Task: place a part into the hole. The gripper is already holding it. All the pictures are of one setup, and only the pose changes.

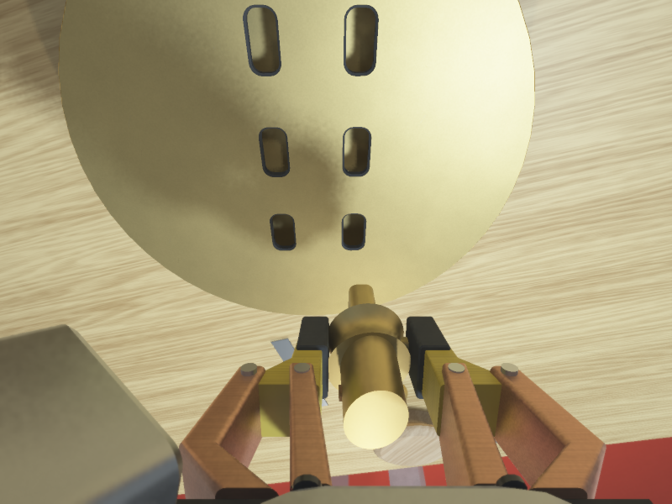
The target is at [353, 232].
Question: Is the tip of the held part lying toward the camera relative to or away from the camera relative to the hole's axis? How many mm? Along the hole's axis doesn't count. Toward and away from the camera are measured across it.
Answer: toward, 2.4 mm
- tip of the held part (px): [360, 302]

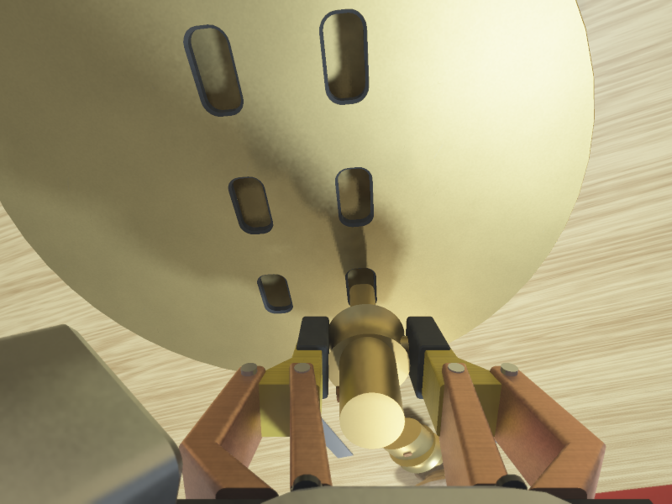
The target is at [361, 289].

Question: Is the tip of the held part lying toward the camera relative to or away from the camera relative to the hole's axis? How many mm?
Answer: away, 0.1 mm
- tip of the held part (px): [362, 301]

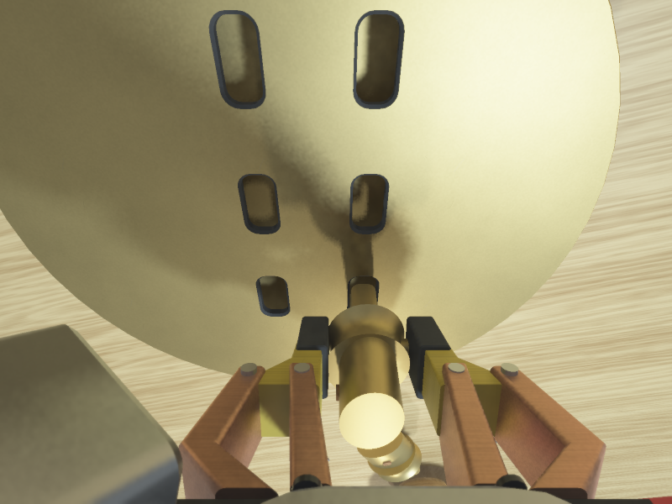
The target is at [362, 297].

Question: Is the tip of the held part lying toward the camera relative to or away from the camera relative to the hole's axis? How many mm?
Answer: toward, 0.2 mm
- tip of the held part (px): [362, 301]

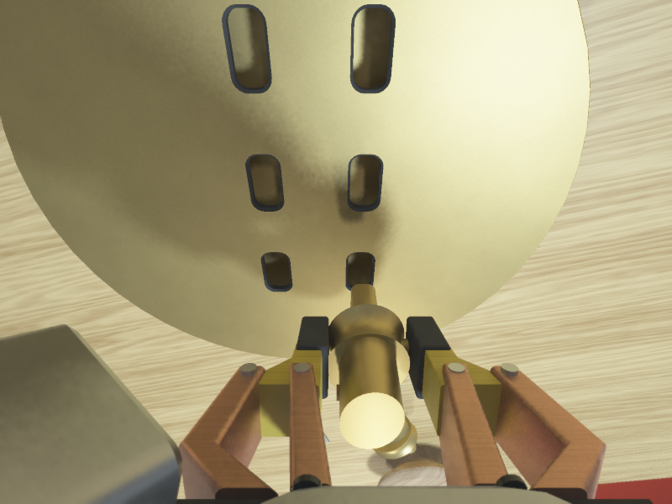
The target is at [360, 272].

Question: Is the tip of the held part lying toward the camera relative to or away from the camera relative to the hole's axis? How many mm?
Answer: 0.0 mm
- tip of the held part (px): [362, 301]

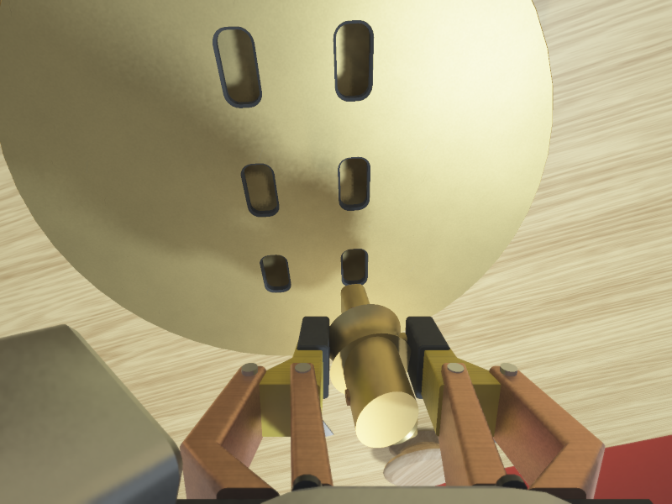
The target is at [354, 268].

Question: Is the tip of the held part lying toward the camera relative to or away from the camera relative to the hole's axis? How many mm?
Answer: toward, 5.7 mm
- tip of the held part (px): [352, 301]

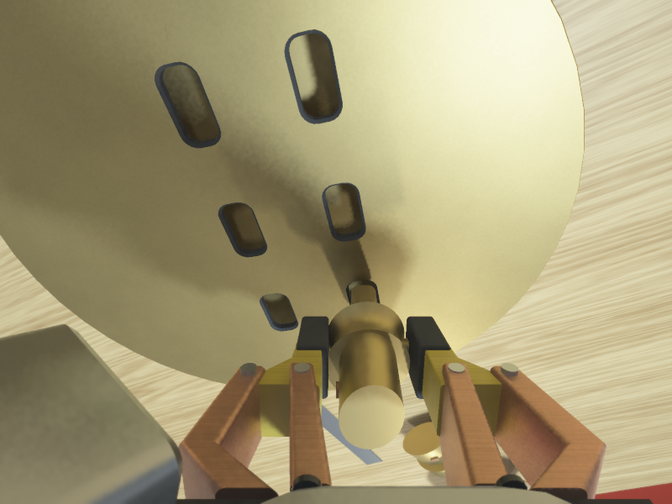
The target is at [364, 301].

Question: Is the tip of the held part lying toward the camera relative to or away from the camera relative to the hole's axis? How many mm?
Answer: toward, 1.7 mm
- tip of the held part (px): [362, 303]

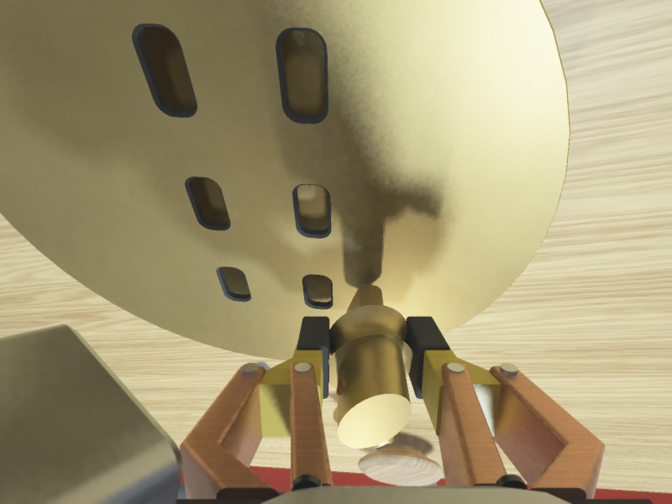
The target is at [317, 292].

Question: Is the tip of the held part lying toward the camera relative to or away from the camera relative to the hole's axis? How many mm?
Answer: toward, 4.8 mm
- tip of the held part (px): [363, 301]
